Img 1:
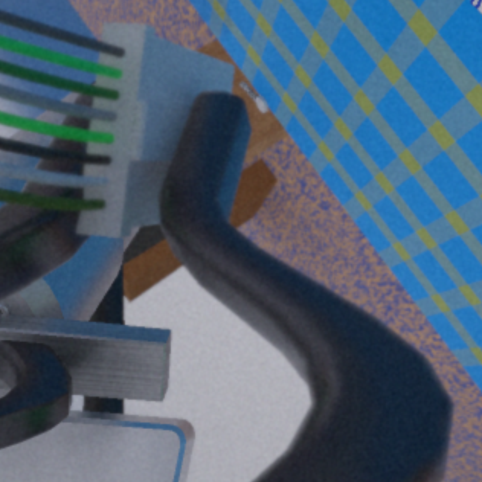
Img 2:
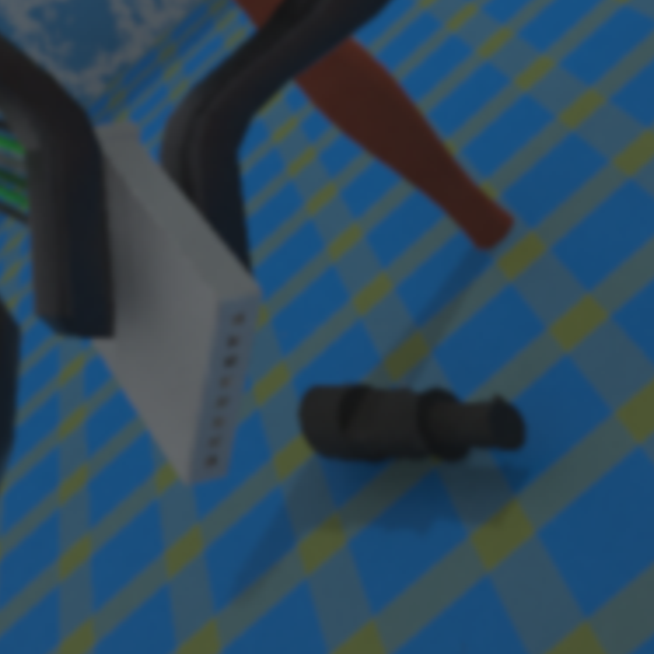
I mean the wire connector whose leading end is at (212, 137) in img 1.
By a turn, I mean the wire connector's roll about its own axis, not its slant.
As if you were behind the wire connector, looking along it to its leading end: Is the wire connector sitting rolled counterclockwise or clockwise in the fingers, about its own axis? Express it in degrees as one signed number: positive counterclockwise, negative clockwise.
-5
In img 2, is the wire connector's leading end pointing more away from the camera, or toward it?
toward
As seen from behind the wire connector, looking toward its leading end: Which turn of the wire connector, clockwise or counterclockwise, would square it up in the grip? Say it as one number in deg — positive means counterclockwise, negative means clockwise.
5
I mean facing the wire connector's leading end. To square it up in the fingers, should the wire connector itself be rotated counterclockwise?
no
